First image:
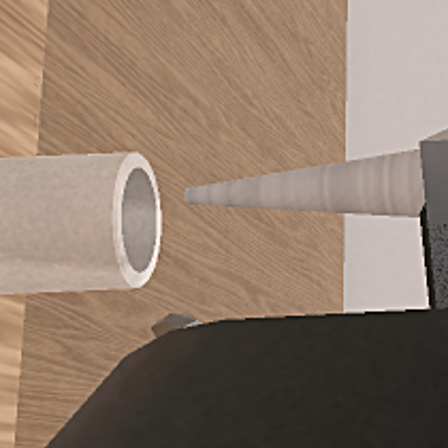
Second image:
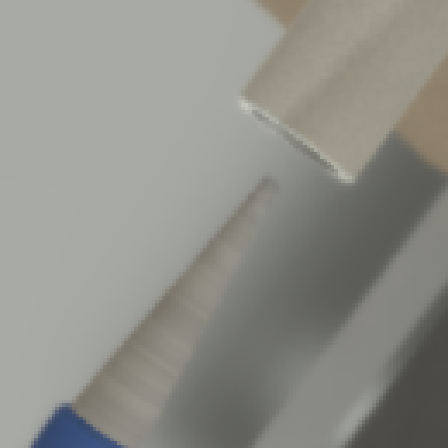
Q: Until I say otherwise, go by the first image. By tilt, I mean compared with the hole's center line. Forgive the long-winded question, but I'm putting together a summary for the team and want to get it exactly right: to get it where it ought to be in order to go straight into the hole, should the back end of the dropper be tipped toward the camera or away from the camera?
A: Away

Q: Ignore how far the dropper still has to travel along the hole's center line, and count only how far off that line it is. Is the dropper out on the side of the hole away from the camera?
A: Yes

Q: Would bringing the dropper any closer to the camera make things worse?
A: No

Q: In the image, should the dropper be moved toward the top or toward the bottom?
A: Bottom
